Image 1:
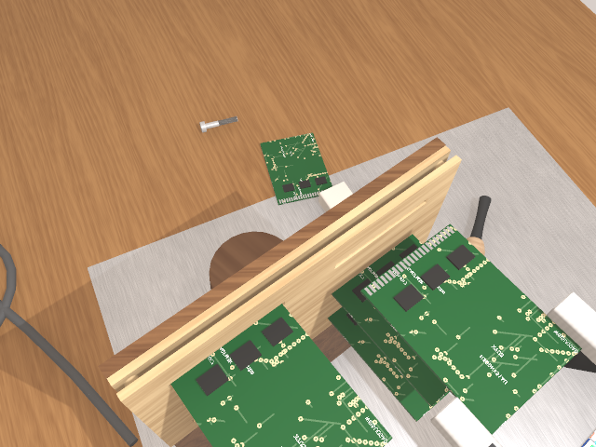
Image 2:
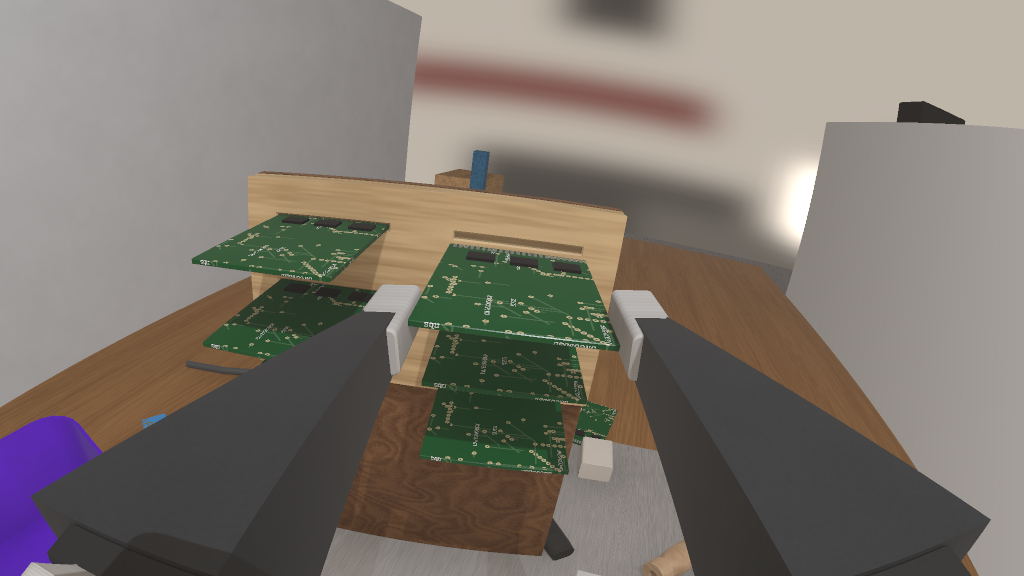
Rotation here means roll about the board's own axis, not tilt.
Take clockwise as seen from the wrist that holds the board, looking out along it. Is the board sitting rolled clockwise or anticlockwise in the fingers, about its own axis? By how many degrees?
clockwise, 6°

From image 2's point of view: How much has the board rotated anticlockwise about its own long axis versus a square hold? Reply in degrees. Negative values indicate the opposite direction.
-6

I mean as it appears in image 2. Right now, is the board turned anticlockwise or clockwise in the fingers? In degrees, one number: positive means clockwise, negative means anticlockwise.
6

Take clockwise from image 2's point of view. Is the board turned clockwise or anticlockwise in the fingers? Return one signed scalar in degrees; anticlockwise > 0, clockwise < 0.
-6
